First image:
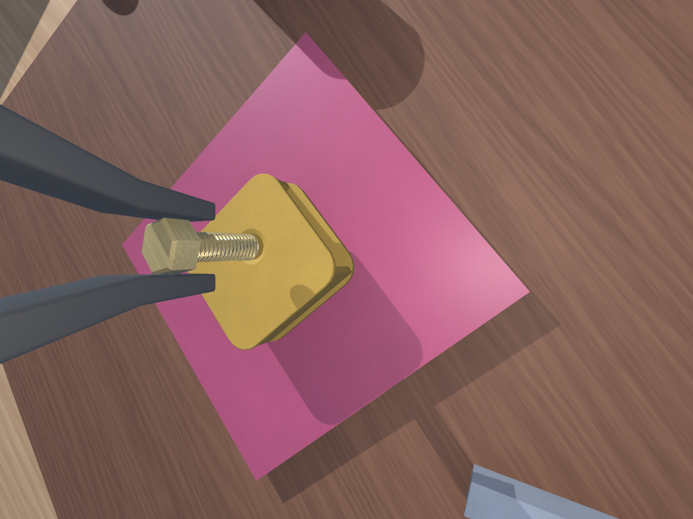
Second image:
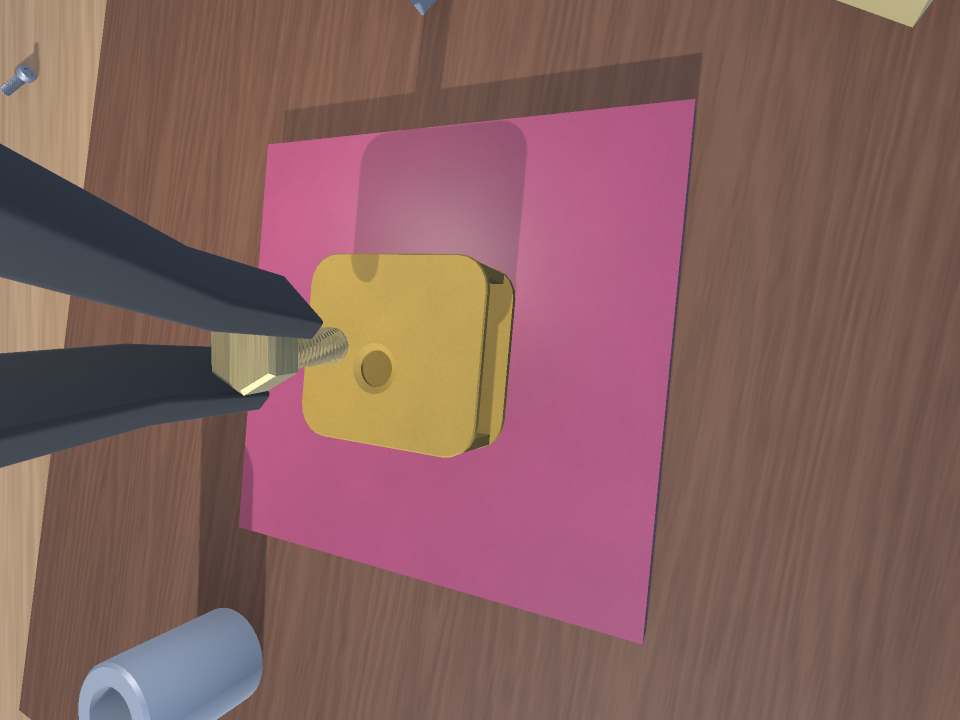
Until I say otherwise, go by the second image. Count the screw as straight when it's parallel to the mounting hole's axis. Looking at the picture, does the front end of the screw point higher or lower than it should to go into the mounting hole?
higher
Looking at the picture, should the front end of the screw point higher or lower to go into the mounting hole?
lower
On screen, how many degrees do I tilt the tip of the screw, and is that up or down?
5.1°, down
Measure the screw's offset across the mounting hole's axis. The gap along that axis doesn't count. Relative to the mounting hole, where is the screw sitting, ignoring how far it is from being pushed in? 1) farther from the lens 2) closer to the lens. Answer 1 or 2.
1
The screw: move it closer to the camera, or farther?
Closer
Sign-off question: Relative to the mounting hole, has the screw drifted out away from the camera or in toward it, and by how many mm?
Out away from the camera, 6 mm
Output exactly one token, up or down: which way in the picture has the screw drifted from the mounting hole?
up
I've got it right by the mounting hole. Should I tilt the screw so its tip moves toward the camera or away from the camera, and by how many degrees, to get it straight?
Tip toward the camera, 9.1°
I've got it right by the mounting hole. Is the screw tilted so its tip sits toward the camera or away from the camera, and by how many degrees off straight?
Tip away from the camera, 9.1°
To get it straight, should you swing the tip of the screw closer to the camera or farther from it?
closer
